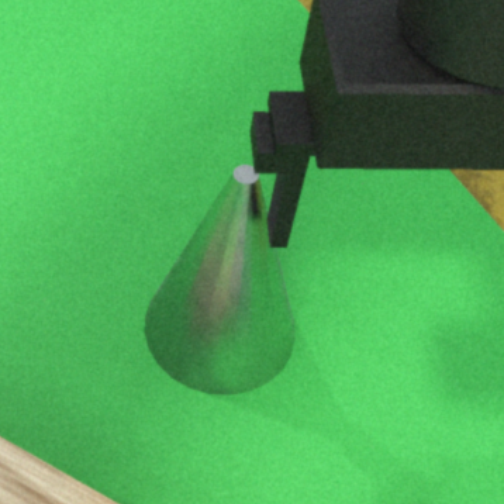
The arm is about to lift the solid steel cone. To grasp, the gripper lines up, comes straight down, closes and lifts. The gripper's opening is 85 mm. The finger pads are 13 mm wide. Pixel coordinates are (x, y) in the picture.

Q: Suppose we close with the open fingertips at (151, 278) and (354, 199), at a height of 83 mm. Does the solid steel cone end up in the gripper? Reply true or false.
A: false
